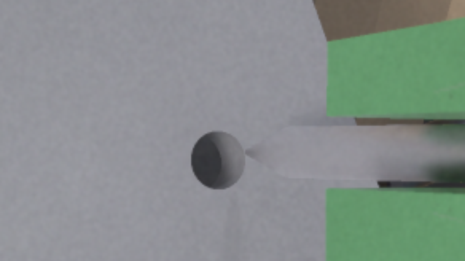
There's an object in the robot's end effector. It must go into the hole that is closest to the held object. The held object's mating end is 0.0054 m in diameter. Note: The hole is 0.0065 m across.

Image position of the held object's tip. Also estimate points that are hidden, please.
(248, 152)
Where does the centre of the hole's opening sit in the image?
(218, 160)
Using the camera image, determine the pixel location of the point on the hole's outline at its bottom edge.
(221, 189)
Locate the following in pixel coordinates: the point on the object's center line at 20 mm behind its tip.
(360, 152)
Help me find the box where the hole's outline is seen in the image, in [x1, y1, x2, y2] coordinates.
[191, 131, 245, 189]
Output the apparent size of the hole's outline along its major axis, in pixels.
59
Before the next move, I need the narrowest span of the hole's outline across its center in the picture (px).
54
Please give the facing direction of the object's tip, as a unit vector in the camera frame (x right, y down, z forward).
[-0.64, 0.00, 0.77]
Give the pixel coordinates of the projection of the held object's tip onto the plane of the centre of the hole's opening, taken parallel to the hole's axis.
(237, 153)
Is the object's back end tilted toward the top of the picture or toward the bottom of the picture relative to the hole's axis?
down
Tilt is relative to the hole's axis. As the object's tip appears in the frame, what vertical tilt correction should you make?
Tip tilted down
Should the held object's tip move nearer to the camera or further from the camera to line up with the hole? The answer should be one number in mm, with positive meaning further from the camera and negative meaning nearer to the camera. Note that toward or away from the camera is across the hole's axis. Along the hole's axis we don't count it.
-2.3
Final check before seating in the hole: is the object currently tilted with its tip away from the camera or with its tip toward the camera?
It is tilted with its tip 9° toward the camera.
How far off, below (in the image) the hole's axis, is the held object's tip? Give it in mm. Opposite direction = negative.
-0.5
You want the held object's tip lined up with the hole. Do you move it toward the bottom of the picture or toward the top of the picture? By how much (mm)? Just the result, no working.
0.5 mm down
